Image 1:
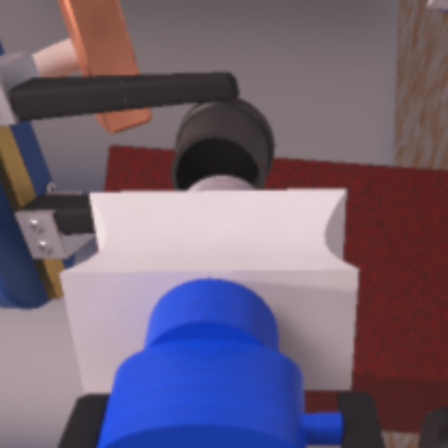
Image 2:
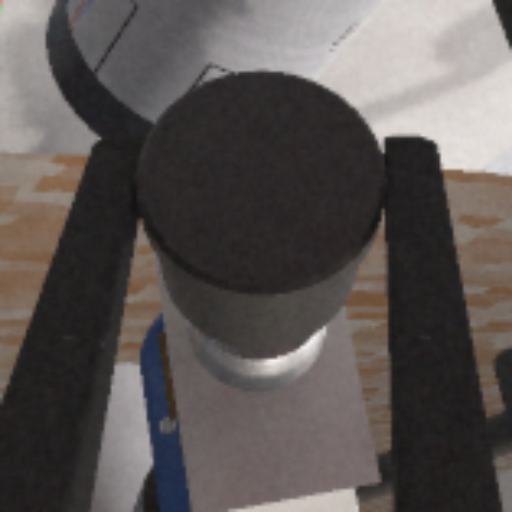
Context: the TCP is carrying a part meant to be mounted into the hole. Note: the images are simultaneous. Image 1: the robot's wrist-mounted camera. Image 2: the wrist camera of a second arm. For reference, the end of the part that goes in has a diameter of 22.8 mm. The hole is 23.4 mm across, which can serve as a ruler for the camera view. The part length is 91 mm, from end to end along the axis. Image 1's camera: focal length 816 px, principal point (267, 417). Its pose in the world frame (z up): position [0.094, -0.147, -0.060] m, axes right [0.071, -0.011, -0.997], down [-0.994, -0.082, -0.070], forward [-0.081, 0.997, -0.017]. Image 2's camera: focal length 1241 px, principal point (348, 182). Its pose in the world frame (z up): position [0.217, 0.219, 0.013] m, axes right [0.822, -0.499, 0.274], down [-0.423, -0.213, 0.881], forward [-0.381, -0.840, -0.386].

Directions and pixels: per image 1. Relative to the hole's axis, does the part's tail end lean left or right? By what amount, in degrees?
Right, 3°

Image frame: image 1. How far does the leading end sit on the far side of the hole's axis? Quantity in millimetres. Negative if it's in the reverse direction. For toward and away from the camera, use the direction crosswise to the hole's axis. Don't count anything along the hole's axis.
-2.0

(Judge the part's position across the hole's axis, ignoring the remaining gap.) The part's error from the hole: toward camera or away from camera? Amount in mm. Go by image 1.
Toward camera, 2.0 mm.
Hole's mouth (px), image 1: (217, 179)
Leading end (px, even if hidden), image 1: (224, 216)
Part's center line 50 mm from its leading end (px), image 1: (213, 329)
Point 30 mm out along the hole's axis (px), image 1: (205, 231)
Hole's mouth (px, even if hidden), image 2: (260, 255)
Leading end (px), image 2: (259, 291)
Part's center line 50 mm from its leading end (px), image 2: (253, 374)
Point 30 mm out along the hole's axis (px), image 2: (257, 331)
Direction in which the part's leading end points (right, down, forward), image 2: [0.09, -0.40, -0.91]
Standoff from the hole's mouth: 24.0 mm
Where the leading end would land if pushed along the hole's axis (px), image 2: (261, 226)
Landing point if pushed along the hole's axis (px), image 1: (232, 175)
